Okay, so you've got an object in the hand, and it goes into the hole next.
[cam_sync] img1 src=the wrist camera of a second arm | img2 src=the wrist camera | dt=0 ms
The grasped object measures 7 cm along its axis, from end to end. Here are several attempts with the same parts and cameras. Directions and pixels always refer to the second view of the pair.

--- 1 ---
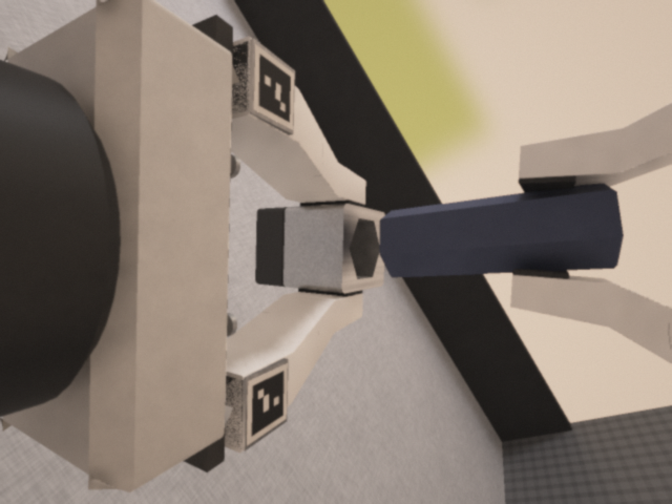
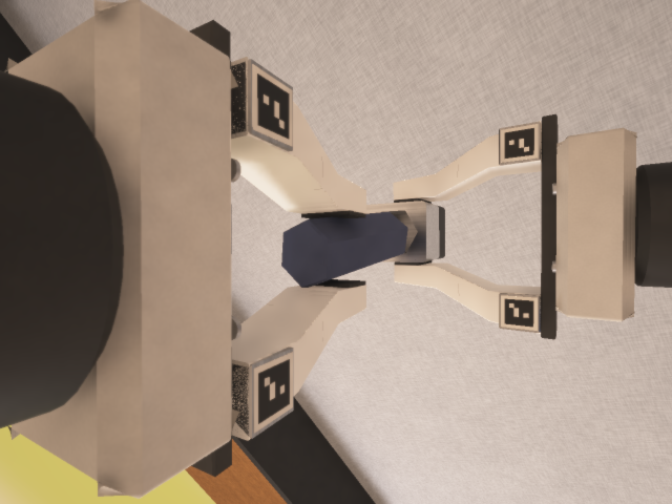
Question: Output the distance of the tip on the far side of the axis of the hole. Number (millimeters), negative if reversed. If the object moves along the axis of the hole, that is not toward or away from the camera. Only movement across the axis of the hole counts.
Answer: 0

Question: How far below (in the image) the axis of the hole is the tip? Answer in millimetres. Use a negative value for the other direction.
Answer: 2

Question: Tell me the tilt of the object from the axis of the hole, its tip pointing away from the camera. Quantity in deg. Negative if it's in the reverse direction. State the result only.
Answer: -3.7
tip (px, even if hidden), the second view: [386, 236]
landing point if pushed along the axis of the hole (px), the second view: [393, 236]
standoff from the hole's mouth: 10 mm

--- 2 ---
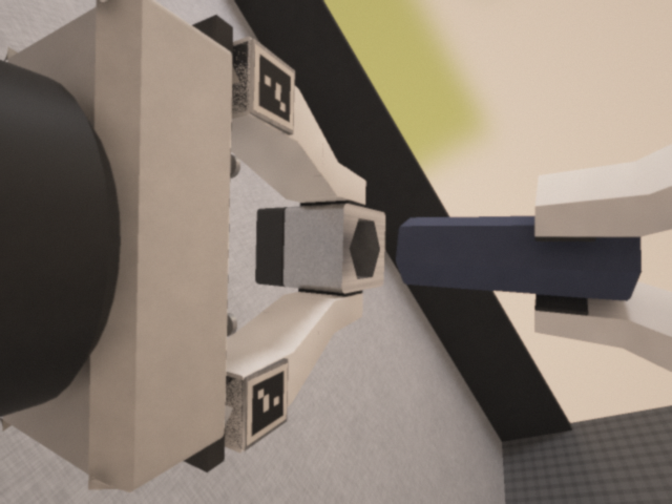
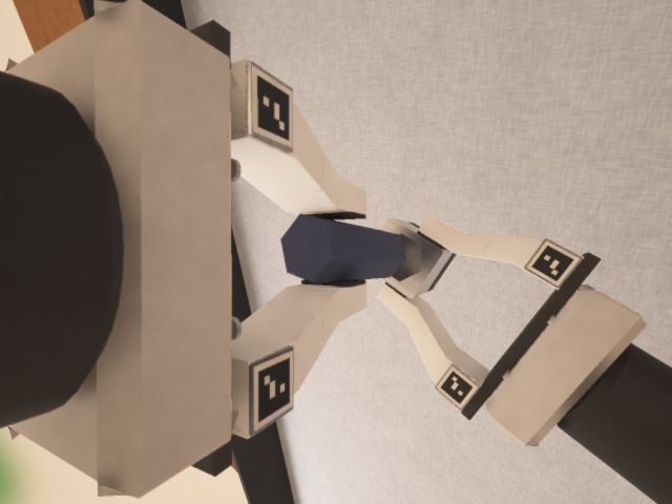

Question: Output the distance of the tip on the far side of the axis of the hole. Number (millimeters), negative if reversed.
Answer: 4

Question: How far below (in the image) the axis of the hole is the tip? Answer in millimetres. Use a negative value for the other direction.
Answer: -3

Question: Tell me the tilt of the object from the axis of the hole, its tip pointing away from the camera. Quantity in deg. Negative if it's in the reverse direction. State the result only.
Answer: -3.0
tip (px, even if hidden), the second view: [384, 253]
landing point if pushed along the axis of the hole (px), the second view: [393, 252]
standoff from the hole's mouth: 15 mm

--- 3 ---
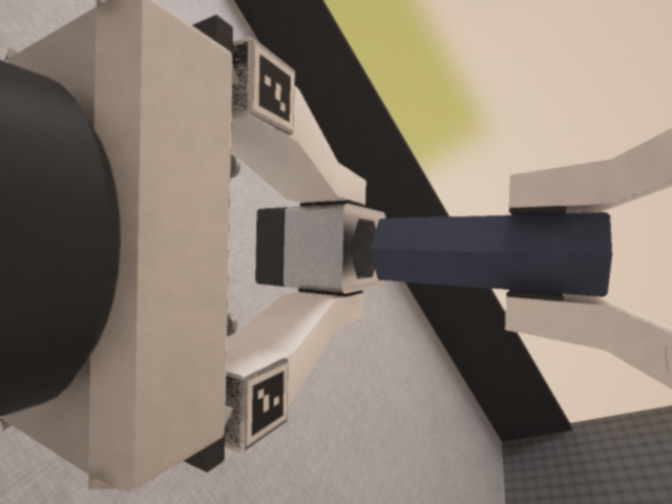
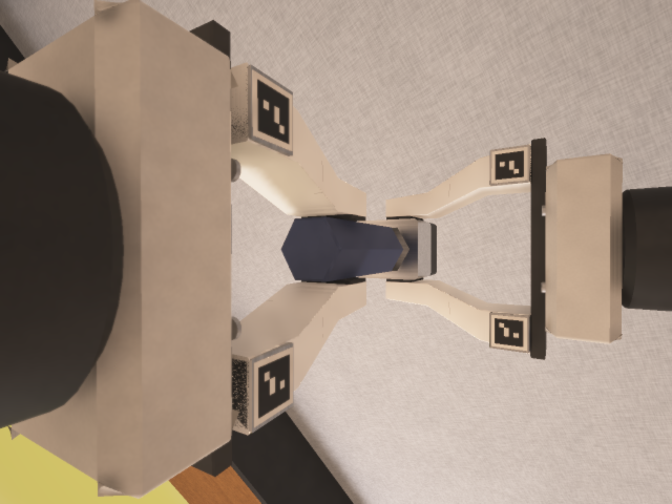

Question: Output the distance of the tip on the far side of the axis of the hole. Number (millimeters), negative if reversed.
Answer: 0

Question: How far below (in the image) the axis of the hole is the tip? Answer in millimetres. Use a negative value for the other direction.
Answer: 0

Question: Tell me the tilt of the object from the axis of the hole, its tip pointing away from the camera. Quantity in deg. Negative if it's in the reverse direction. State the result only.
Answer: 0.0
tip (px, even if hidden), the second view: [380, 249]
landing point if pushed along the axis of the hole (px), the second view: [385, 249]
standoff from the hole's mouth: 8 mm
